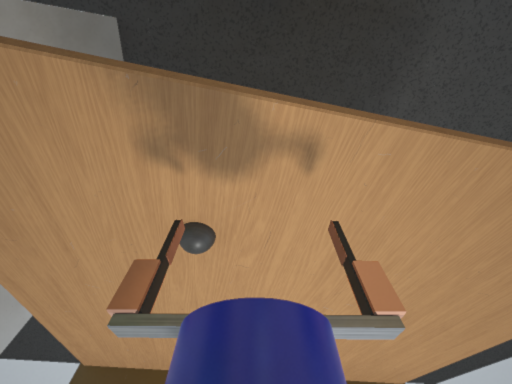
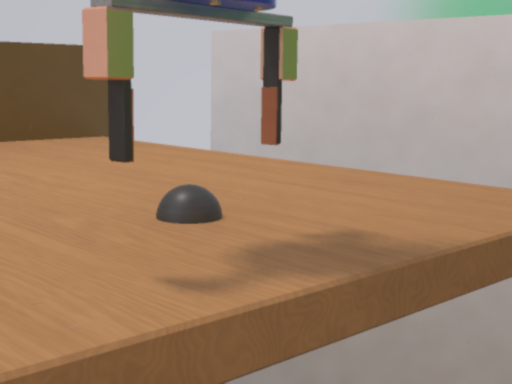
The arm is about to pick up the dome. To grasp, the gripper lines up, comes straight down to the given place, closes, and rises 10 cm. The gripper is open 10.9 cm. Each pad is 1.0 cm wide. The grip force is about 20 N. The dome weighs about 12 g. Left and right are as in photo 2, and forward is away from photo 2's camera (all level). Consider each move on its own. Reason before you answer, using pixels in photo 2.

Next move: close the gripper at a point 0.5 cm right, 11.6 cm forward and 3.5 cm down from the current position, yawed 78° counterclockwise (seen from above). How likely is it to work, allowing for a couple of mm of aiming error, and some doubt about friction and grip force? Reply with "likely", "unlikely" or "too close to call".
Open fingertips: [177, 177] and [281, 197]
Their height above the table: 1.8 cm
Way in: clear.
Between the pads: nothing. They close 1.2 cm to the side of it.
Answer: unlikely

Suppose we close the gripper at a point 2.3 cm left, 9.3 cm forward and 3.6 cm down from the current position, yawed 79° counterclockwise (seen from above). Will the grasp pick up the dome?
Open fingertips: [131, 182] and [235, 204]
Their height above the table: 1.7 cm
Way in: clear.
The fingers overlap it by 0.4 cm from their tips.
They meet a corner or a slope.
That's too steep for friction to hold.
Answer: No
